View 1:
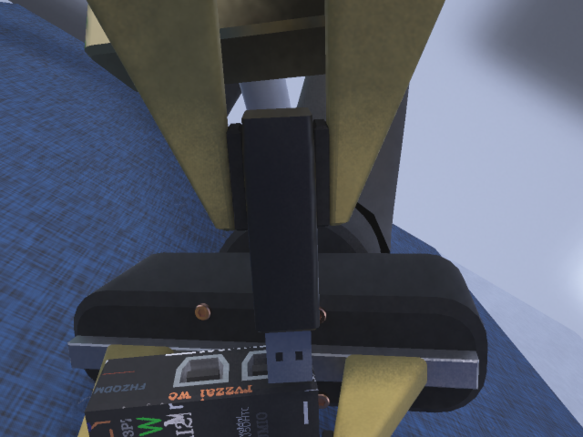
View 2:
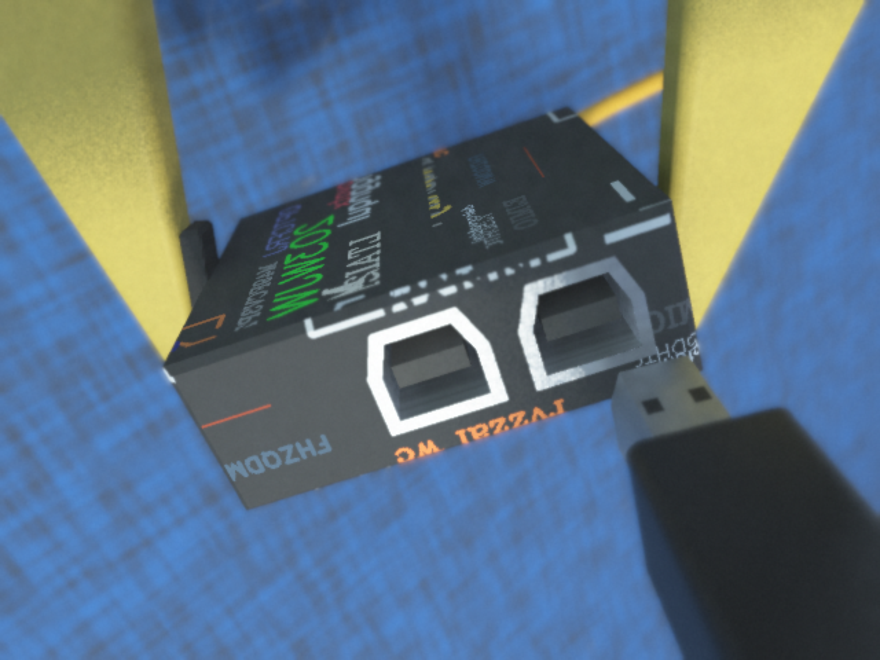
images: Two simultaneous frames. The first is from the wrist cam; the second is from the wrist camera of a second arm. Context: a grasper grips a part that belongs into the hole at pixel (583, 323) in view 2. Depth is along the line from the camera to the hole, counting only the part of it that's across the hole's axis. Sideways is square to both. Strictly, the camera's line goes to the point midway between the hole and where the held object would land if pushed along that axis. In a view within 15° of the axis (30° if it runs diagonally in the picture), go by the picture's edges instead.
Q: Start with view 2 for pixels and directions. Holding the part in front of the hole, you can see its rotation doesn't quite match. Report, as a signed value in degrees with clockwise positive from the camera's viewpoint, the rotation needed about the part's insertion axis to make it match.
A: -4 degrees
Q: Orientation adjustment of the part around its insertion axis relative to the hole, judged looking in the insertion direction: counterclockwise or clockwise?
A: counterclockwise
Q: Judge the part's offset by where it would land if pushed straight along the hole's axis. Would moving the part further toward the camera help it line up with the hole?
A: Yes
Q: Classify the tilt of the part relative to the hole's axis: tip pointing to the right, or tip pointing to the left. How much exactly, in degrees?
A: 0 degrees
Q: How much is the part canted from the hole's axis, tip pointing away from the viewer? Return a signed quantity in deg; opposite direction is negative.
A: 0
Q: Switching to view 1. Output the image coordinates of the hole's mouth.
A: (267, 363)
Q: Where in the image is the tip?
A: (289, 371)
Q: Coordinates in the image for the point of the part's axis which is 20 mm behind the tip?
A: (284, 274)
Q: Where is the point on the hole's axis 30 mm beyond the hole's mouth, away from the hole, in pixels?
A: (258, 224)
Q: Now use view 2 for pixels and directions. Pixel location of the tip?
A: (657, 399)
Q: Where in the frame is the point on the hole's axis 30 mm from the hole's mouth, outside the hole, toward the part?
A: (729, 606)
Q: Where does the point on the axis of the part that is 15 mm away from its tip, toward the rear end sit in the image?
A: (730, 522)
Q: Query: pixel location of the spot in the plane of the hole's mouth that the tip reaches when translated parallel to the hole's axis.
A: (647, 381)
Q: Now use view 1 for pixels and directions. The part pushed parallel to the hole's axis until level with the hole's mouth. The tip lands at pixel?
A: (290, 384)
